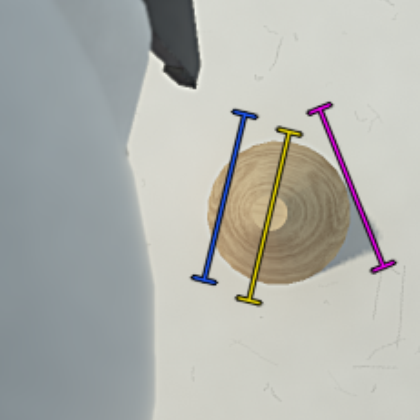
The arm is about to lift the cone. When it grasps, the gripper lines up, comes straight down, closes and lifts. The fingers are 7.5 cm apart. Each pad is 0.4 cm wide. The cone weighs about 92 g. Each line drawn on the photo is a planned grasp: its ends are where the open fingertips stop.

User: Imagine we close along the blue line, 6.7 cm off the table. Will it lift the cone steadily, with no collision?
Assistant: No
